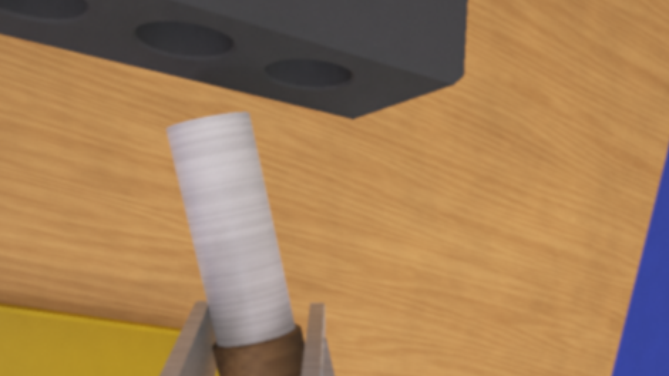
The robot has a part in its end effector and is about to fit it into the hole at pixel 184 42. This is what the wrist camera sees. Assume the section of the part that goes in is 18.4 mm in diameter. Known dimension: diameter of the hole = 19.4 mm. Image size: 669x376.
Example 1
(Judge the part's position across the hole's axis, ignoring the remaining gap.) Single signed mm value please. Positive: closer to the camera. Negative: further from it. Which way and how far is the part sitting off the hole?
-12.2
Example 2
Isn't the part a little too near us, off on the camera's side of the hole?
No
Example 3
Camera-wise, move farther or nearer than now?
Nearer
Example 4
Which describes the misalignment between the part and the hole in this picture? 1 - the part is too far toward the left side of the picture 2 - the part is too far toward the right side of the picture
2
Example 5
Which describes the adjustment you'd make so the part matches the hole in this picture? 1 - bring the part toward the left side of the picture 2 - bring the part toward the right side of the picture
1
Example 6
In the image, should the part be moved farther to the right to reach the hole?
No
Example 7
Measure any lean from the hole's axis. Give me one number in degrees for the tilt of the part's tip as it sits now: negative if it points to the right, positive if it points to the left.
+16°
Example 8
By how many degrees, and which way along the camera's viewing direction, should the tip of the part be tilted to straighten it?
9° away from the camera
